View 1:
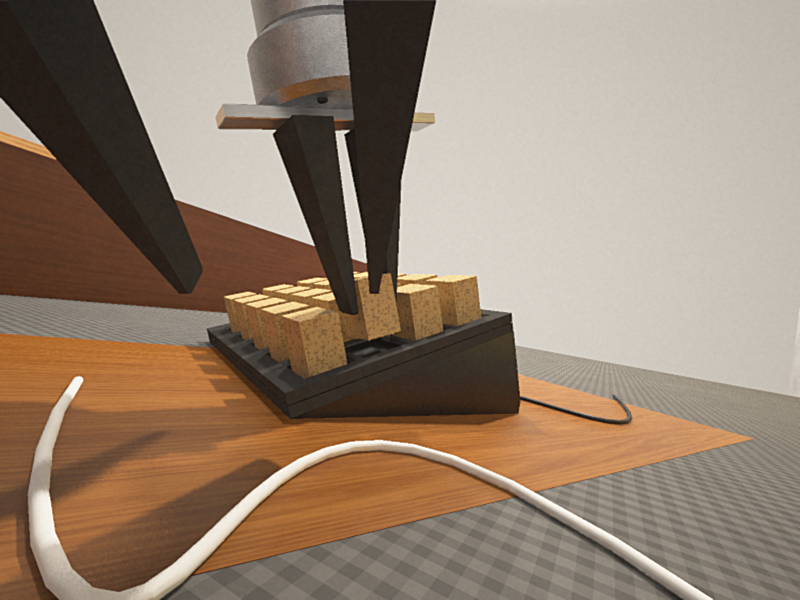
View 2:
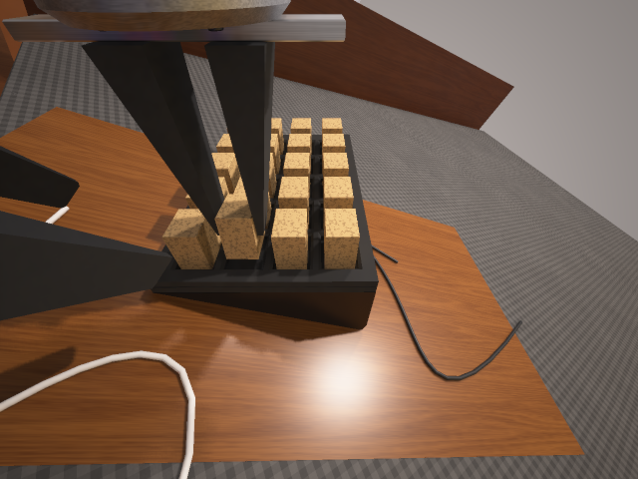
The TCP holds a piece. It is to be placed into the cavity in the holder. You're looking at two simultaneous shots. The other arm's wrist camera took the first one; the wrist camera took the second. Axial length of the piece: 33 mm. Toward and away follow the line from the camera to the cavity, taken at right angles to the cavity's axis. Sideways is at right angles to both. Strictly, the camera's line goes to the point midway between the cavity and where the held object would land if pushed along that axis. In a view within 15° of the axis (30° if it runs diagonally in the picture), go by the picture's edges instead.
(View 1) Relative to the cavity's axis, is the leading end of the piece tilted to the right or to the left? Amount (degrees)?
1.3° right

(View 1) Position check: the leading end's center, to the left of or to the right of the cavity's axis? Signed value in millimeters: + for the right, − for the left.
2.2

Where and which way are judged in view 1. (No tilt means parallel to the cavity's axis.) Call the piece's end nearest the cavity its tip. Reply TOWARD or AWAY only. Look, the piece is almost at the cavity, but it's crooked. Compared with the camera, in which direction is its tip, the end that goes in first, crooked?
TOWARD

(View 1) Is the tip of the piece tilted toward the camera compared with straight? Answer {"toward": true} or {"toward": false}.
{"toward": true}
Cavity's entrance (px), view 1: x=370, y=344
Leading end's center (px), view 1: x=373, y=334
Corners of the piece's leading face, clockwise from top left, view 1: x=346, y=337, x=376, y=329, x=400, y=331, x=368, y=340
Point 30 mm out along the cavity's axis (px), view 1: x=362, y=293
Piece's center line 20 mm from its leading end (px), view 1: x=366, y=300
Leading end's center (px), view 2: x=247, y=245
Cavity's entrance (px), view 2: x=246, y=249
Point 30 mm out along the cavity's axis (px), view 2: x=236, y=217
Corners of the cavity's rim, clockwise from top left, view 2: x=233, y=234, x=267, y=234, x=260, y=267, x=223, y=267
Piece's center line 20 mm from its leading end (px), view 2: x=242, y=222
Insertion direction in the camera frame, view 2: [0.00, 0.70, 0.72]
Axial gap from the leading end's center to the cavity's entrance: 5.9 mm
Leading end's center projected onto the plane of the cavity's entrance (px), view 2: x=248, y=251
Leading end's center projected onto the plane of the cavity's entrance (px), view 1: x=374, y=344

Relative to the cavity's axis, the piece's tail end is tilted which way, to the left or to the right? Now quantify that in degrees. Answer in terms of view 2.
3.2° right

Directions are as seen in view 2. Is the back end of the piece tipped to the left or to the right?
right
